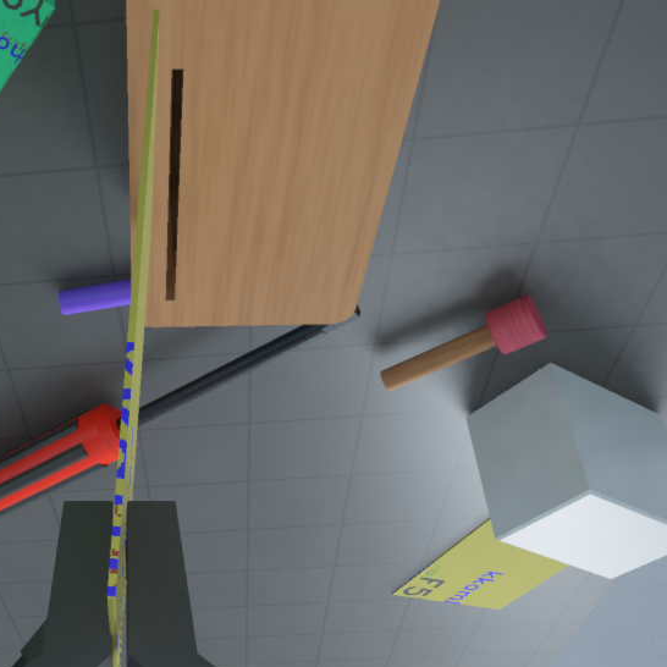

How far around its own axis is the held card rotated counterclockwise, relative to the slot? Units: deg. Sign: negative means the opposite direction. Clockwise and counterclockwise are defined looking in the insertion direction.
-1
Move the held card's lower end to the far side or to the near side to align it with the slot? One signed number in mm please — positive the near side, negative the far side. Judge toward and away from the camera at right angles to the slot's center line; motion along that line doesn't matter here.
-18.3
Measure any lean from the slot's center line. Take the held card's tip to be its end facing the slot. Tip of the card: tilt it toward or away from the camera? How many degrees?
Away, 9°
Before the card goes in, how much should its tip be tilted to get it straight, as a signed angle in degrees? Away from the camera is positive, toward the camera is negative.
+9°
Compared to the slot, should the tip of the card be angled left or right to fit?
Left.
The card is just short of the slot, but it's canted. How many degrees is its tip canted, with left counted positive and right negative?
-5°
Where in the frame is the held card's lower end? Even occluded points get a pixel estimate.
(151, 142)
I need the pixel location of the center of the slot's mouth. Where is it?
(173, 199)
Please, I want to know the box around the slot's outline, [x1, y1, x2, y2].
[165, 71, 183, 299]
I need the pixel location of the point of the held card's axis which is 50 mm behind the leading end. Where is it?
(132, 409)
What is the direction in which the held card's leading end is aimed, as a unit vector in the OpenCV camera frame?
[0.07, -0.92, 0.39]
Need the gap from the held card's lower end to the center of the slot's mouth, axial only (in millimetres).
6.1 mm
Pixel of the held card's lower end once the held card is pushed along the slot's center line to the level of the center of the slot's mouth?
(151, 118)
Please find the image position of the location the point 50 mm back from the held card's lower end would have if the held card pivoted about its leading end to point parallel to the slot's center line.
(159, 378)
